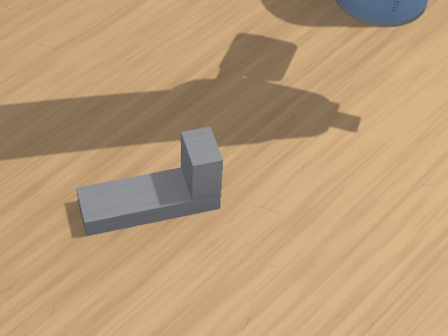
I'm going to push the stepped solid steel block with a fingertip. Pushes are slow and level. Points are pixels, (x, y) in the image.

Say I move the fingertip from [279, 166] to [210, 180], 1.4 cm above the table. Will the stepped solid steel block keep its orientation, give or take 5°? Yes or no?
Yes
